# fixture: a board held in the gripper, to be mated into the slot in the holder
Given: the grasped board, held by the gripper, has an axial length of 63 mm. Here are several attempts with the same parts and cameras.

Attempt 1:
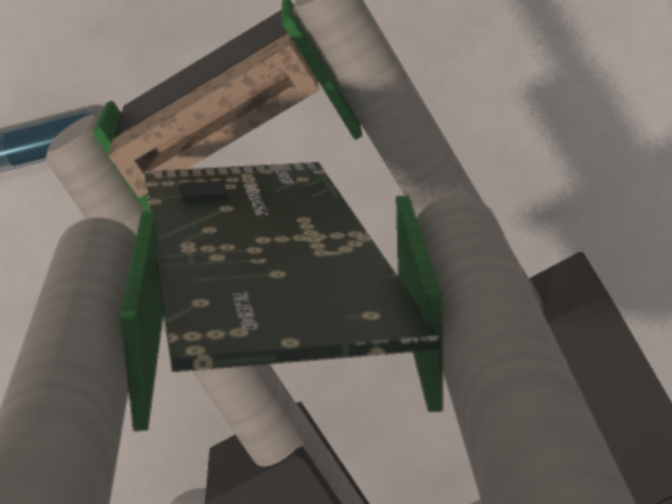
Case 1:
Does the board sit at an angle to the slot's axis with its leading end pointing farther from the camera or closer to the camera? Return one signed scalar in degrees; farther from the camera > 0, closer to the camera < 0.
7

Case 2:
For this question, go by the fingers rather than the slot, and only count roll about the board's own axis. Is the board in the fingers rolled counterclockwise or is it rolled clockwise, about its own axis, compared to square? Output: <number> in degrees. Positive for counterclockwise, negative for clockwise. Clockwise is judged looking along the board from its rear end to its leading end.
-3

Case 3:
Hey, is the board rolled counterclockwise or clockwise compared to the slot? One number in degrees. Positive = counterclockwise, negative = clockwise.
-32

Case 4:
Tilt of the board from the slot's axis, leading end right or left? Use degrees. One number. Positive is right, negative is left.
-7

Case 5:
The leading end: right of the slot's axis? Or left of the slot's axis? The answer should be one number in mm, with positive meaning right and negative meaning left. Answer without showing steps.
3.4

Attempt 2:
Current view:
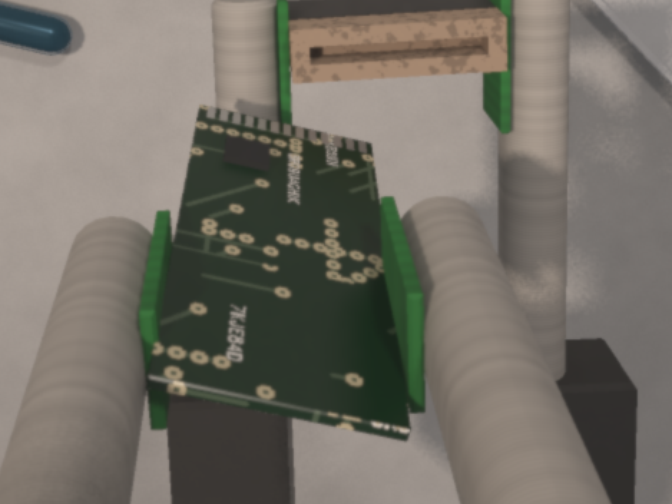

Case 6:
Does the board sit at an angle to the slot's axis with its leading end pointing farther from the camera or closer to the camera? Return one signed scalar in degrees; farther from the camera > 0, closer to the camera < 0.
-7

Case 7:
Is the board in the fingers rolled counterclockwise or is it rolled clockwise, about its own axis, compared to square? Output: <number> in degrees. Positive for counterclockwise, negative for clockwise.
-17

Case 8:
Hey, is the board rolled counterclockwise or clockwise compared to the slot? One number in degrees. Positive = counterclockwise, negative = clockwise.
-17

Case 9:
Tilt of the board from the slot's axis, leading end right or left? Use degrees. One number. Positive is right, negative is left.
4

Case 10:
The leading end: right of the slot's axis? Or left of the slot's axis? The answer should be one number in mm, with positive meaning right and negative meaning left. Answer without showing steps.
-20.8

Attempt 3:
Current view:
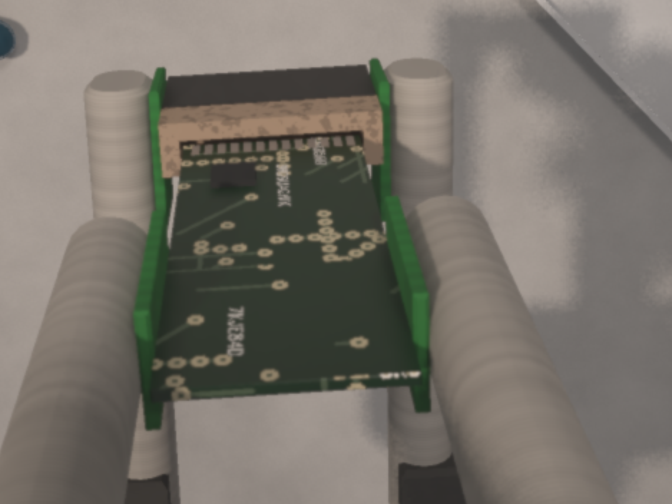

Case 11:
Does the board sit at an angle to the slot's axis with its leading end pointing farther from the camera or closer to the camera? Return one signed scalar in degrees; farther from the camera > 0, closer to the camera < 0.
0

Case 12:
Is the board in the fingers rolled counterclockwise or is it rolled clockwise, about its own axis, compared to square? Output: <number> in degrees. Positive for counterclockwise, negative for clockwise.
0

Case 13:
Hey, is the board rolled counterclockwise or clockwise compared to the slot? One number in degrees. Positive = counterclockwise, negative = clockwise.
0

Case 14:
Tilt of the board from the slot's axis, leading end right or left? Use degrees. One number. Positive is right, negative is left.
0

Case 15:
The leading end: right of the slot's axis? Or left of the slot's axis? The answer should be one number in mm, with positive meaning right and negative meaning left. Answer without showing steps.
0.0

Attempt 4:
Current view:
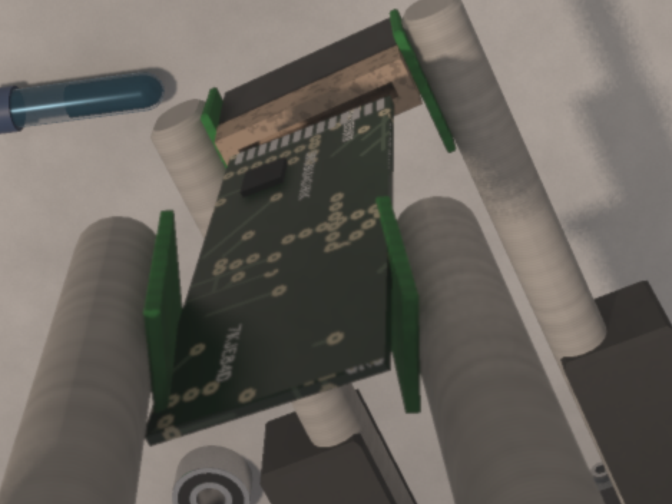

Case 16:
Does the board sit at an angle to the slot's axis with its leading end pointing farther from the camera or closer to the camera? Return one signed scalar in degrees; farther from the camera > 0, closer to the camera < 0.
-2

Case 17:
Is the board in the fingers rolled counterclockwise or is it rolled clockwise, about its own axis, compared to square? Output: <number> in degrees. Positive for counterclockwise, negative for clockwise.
22

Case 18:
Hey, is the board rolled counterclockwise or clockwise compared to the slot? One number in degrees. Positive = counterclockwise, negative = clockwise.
-1

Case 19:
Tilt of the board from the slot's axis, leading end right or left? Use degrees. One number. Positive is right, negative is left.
4

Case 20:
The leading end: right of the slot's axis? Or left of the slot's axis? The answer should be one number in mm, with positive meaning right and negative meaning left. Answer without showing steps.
-1.1

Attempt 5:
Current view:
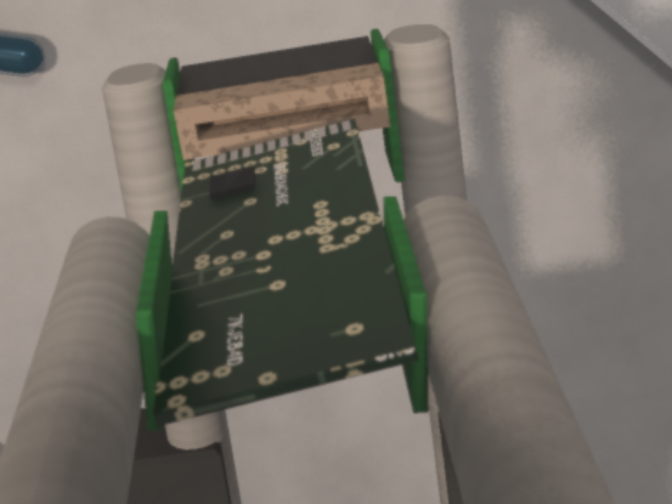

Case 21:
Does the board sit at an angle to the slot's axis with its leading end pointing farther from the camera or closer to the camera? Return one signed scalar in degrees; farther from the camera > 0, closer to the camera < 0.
0

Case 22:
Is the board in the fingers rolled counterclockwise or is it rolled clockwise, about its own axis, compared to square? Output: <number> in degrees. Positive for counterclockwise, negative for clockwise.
12

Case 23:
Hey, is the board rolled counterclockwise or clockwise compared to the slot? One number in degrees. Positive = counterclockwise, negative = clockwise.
6

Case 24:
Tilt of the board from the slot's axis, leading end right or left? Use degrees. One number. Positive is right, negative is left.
0

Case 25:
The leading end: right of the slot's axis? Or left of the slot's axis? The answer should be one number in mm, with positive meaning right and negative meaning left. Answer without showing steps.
-2.1

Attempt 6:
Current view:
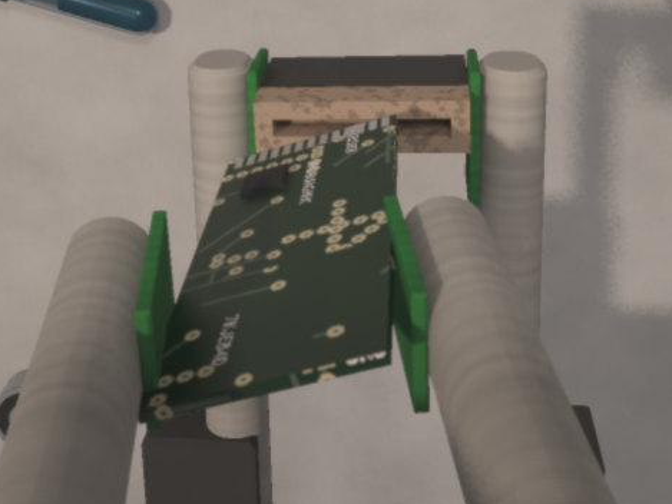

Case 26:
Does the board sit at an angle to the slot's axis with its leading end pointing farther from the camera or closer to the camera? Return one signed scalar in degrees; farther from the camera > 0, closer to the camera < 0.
0

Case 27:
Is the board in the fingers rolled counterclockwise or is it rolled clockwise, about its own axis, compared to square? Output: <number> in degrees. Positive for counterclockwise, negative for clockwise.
17

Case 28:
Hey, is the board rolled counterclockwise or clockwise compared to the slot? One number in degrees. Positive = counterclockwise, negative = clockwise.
16

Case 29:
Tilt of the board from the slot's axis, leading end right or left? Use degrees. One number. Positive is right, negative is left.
0

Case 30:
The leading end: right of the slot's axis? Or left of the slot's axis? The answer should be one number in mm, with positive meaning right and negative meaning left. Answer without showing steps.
-7.1

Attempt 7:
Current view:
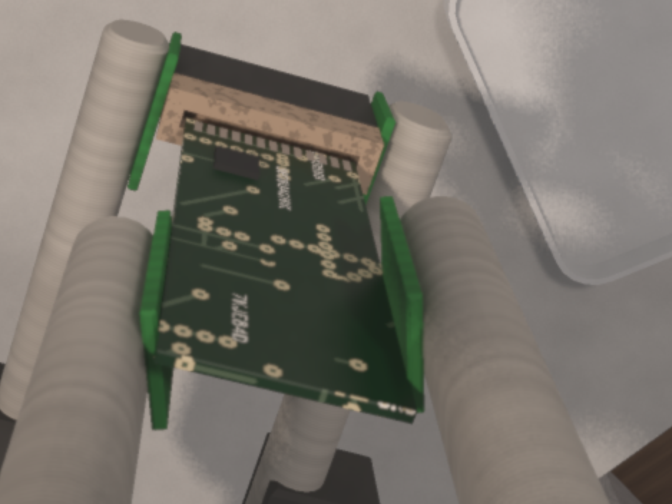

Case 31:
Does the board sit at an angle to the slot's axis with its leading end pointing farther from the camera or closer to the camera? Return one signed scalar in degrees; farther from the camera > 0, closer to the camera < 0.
0

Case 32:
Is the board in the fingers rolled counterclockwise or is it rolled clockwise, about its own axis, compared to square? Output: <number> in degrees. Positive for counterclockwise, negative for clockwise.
-20

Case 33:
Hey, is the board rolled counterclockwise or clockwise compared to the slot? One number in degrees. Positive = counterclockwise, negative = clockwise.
0

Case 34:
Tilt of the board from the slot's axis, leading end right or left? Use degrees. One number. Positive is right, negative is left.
0

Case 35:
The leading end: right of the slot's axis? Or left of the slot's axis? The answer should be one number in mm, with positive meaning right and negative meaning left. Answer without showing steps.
0.0

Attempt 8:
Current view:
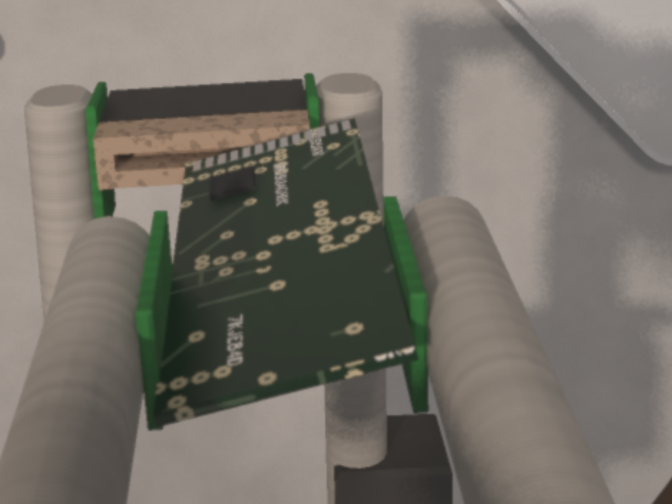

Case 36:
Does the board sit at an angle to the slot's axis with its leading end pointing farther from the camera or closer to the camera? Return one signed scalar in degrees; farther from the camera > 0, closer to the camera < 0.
0

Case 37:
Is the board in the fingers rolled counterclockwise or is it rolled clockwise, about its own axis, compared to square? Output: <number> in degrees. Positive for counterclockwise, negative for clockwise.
12

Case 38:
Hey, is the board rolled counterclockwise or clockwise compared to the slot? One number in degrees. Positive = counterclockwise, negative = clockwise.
12

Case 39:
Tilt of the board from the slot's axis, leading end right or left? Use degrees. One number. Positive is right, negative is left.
0

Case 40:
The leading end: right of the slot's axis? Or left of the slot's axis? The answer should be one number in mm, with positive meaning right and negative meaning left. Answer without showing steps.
10.8
